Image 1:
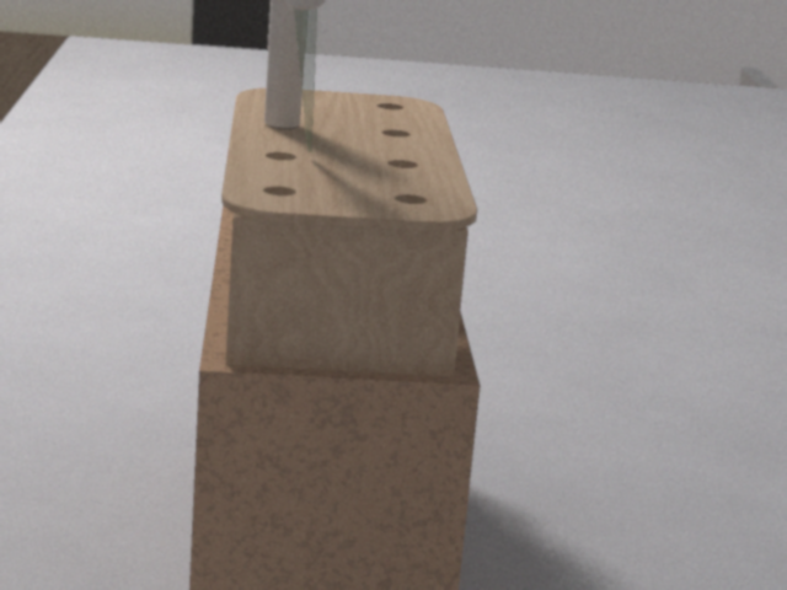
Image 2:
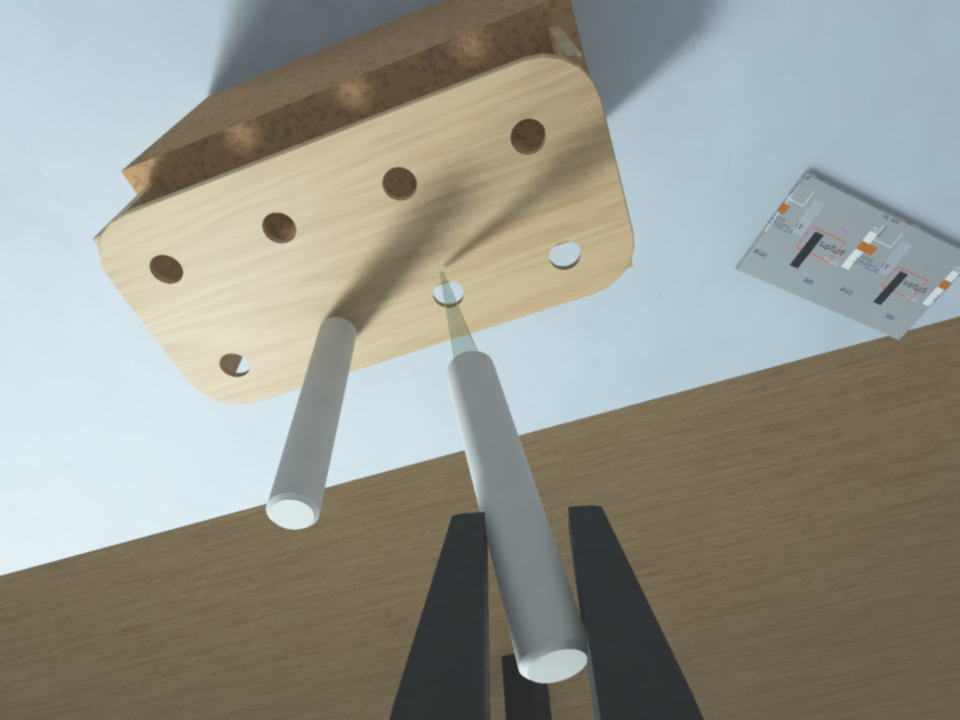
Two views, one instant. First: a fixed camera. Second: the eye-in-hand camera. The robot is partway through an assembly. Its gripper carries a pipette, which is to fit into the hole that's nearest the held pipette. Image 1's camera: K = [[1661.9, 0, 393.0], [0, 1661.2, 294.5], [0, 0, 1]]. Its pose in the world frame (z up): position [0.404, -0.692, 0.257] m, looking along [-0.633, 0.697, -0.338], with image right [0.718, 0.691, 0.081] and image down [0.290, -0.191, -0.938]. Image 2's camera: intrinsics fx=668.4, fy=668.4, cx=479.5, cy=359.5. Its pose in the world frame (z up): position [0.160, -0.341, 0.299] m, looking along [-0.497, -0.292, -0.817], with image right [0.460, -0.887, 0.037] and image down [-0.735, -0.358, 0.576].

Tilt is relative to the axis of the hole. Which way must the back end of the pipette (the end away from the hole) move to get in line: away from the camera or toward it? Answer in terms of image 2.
Toward it
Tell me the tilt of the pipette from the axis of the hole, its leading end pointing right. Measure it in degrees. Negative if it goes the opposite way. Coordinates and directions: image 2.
-9
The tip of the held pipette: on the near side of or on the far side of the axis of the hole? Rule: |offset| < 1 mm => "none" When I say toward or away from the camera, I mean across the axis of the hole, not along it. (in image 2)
Near side
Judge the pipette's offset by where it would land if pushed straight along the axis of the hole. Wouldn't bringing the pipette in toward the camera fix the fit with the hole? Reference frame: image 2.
No
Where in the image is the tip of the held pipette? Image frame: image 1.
(310, 151)
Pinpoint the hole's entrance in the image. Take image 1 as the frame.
(281, 156)
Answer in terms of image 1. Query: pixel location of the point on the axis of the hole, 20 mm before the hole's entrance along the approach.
(285, 86)
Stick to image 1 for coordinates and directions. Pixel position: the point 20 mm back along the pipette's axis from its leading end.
(308, 84)
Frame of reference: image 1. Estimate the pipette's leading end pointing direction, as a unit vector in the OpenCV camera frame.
[0.00, 0.89, 0.46]
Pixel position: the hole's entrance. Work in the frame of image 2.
(448, 294)
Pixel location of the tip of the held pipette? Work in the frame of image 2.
(441, 273)
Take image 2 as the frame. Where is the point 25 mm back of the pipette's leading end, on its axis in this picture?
(456, 324)
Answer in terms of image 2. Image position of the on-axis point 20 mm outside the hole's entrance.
(448, 332)
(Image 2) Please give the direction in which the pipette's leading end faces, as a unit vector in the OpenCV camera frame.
[-0.19, -0.60, 0.78]
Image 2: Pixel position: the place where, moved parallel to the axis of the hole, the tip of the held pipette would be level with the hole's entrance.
(441, 269)
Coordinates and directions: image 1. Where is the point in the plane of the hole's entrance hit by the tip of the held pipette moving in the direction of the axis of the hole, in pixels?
(309, 159)
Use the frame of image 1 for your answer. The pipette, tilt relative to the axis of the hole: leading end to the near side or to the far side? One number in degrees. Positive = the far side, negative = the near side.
8
